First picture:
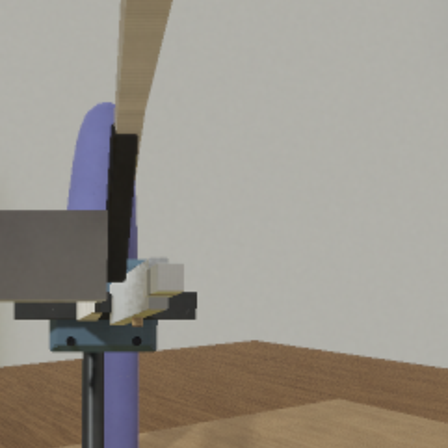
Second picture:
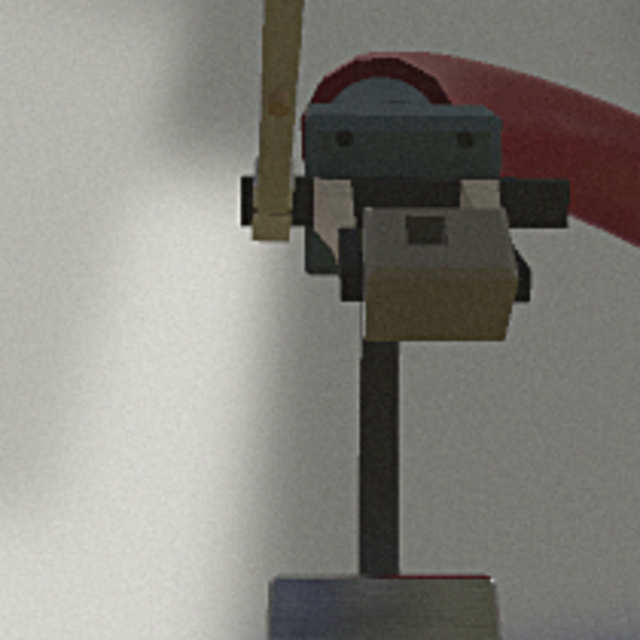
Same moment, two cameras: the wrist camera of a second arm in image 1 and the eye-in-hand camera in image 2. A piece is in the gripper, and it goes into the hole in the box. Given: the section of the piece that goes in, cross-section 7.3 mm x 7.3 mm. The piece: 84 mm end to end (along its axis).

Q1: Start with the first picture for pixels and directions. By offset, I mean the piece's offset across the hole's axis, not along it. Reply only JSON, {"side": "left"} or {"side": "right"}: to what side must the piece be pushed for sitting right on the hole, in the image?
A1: {"side": "left"}

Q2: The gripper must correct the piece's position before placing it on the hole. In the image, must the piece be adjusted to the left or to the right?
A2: To the left

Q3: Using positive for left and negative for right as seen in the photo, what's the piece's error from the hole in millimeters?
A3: -31.1 mm

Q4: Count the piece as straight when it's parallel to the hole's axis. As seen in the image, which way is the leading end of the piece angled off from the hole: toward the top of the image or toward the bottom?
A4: top

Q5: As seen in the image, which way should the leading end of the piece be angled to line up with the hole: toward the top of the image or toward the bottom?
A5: bottom

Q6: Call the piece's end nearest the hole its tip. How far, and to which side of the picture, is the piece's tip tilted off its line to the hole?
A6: 3.6° to the right

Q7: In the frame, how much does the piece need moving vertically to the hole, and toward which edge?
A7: 4.5 mm, toward the top edge

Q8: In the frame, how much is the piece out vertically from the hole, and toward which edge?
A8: 4.5 mm, toward the bottom edge
